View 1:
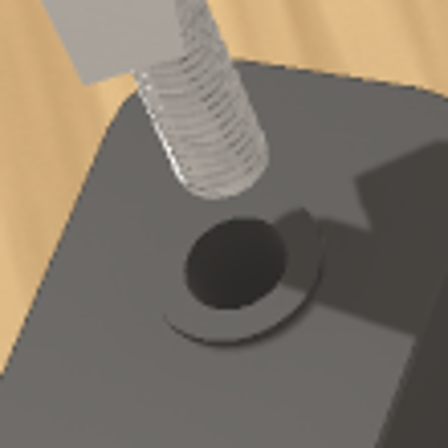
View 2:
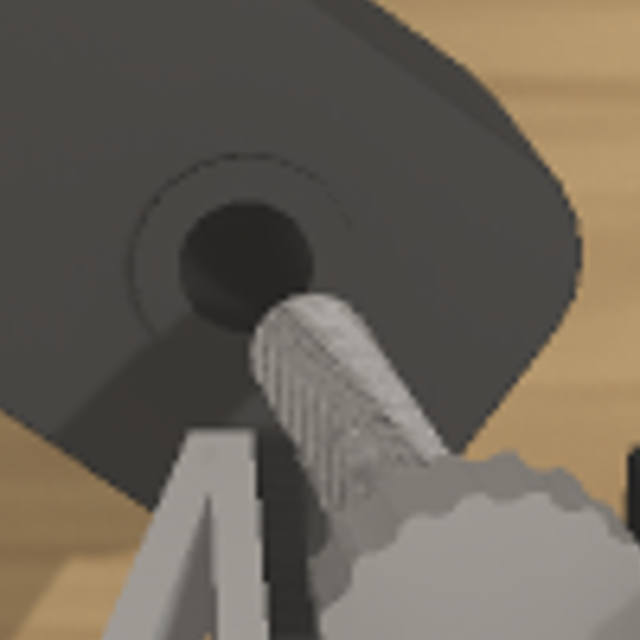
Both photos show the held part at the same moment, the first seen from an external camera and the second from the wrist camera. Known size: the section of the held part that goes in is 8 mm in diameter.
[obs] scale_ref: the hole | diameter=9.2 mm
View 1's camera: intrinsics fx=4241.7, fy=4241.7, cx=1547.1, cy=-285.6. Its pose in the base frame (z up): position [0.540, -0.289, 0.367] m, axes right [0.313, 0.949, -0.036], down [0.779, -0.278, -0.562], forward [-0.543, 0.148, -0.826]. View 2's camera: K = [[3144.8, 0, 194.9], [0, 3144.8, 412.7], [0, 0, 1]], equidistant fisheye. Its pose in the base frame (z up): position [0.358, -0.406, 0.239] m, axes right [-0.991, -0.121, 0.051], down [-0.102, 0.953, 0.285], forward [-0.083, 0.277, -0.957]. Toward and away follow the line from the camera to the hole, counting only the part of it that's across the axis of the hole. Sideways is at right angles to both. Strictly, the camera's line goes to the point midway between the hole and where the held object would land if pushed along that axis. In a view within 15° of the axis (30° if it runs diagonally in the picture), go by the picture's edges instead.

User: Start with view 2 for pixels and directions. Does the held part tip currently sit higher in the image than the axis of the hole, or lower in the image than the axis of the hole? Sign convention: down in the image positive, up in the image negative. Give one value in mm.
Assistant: 3
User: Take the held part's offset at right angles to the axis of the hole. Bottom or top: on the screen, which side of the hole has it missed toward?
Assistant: bottom
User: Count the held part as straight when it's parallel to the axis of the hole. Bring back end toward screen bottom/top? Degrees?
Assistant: Toward screen top, 4°
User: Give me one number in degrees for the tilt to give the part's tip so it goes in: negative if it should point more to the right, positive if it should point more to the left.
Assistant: -6°
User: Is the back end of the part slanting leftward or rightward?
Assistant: It slants rightward.
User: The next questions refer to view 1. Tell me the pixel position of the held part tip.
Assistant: (224, 163)
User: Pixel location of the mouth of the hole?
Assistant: (236, 263)
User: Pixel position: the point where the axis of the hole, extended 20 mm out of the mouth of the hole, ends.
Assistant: (167, 155)
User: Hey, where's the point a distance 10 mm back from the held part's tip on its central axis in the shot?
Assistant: (194, 95)
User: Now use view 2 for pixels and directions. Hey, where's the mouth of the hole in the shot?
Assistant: (245, 267)
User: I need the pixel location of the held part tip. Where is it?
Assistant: (309, 349)
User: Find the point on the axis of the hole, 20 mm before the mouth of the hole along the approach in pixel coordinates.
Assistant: (267, 345)
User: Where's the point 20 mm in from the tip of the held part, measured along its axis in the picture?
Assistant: (373, 460)
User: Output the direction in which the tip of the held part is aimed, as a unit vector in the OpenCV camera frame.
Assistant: [-0.16, -0.35, 0.93]
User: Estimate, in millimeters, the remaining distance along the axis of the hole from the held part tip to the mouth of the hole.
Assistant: 10 mm
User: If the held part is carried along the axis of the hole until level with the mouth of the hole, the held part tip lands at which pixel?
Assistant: (296, 309)
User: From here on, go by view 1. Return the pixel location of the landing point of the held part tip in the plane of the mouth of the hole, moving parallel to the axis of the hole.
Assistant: (258, 218)
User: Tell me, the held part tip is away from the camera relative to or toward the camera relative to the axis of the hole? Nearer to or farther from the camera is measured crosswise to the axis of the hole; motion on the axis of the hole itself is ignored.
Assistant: Away
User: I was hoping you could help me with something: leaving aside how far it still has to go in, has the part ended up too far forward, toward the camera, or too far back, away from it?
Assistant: back
